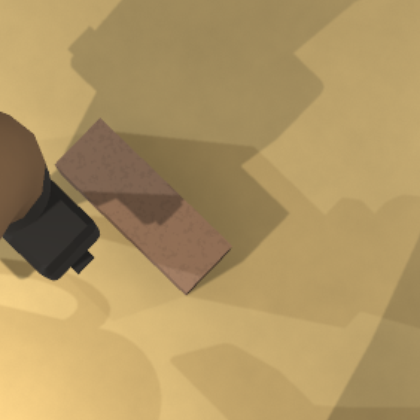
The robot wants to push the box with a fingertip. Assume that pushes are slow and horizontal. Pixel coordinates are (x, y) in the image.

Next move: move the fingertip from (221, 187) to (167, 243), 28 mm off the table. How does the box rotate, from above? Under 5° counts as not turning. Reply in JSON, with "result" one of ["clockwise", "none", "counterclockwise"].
{"result": "clockwise"}
